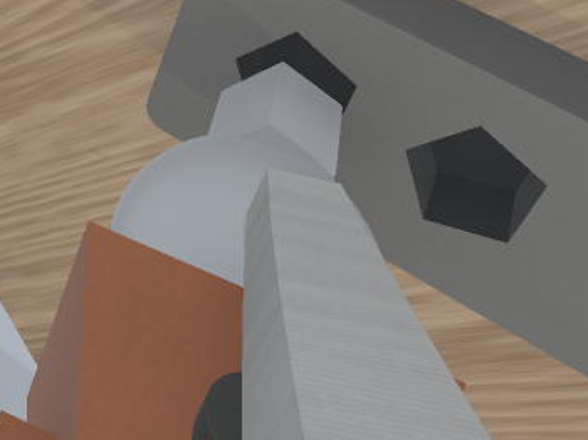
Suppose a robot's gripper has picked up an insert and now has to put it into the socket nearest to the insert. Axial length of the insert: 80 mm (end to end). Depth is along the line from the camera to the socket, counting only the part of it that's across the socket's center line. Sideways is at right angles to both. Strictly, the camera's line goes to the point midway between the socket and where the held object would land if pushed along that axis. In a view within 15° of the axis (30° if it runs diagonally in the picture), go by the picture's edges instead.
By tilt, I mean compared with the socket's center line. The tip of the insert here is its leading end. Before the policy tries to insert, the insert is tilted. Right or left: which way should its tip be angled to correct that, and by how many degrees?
Right, 11.9 degrees
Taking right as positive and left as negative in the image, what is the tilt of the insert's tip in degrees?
-11.9°
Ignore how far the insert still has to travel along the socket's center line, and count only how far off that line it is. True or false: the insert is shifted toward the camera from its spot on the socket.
False
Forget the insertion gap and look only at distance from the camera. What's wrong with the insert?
Too far from the camera.
